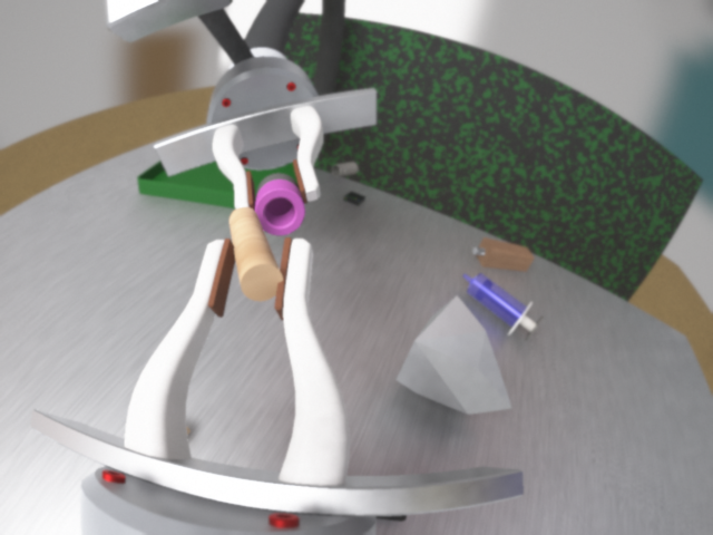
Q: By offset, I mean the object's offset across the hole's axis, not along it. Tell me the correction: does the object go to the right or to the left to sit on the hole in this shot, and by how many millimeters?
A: To the right, 13.3 millimeters

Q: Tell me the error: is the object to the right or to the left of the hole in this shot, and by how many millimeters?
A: To the left, 13.3 millimeters

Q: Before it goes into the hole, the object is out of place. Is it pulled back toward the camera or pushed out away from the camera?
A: Pushed out

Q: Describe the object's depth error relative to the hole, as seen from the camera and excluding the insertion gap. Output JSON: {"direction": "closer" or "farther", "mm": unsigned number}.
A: {"direction": "farther", "mm": 2.9}

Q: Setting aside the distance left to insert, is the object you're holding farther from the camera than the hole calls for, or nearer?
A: Farther

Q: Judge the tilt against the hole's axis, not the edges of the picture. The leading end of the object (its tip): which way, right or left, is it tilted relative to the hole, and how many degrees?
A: Left, 9.3°
